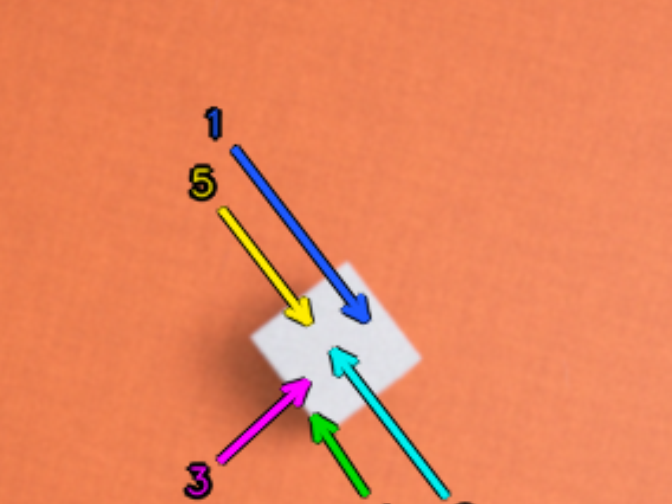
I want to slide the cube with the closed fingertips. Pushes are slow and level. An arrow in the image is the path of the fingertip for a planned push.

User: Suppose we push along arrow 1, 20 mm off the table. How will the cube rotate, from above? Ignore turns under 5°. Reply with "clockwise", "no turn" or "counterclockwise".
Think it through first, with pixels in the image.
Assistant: The push goes from (235, 149) to (364, 318).
In the image, it goes mostly down.
The center of mass is at (336, 353).
The push's line passes right of the center of mass.
Pushing down, right of the center of mass, turns it clockwise.
Answer: clockwise
